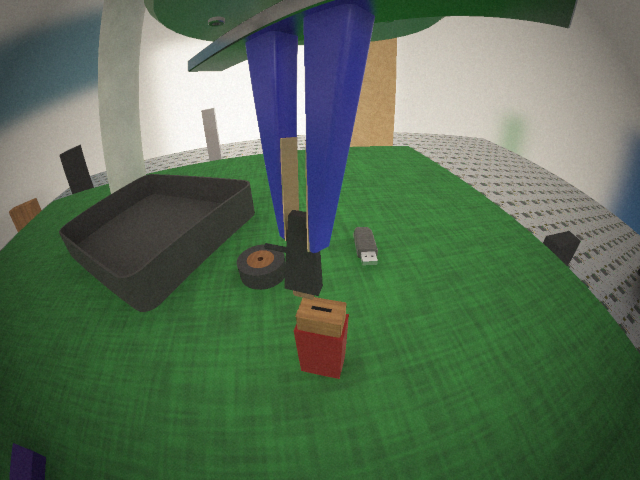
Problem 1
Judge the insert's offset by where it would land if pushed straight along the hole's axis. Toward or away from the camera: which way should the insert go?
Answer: Away from the camera

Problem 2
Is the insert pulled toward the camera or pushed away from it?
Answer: pulled

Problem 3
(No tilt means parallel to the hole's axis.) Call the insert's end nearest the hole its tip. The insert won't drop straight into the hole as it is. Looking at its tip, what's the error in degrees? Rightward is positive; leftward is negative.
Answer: -3°

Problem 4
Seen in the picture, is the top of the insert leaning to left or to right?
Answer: right

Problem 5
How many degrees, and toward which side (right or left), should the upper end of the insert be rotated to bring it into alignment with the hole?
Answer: 3° to the left

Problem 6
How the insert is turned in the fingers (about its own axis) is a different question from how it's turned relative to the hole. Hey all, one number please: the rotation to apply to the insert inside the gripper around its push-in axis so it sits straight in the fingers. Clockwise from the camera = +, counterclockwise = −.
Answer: 27°

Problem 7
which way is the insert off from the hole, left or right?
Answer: left

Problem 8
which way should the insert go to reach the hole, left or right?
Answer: right
